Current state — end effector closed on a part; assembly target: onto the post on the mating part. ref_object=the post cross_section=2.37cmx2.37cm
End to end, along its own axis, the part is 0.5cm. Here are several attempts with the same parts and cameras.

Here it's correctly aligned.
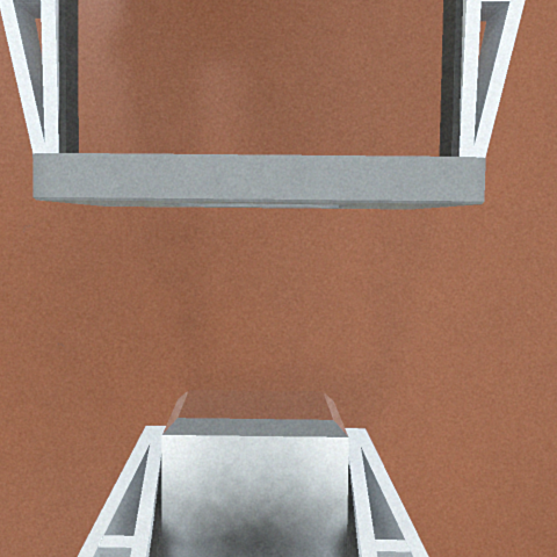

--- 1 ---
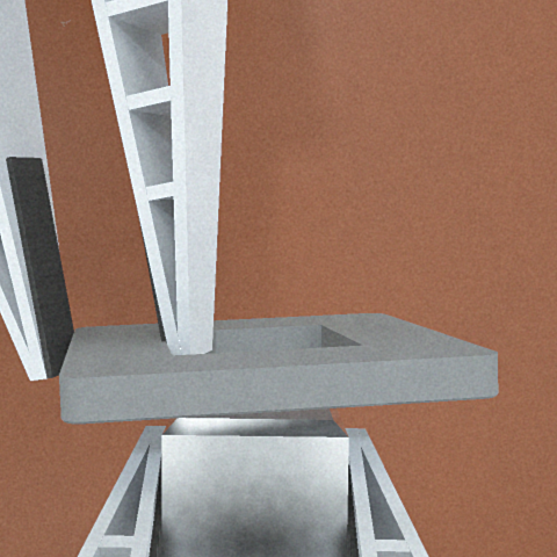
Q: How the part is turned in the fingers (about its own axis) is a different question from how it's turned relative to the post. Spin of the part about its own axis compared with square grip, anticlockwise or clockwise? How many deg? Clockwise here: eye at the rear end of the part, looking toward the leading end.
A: Anticlockwise, 27°
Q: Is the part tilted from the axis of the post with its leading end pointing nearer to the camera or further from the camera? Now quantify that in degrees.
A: 0°
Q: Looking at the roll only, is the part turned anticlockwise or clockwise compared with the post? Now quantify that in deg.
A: Anticlockwise, 9°
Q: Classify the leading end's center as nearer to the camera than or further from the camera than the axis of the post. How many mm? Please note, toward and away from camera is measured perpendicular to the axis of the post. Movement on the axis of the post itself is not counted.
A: Nearer, 0.2 mm
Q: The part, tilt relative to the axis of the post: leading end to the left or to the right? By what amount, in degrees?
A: Right, 2°
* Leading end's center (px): (255, 375)
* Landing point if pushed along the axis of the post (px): (255, 403)
